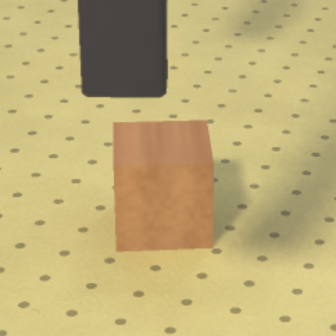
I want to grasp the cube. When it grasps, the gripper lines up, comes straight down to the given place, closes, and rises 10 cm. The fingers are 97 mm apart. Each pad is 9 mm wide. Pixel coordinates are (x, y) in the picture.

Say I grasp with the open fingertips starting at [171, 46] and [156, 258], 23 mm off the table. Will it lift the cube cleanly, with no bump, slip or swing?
No.
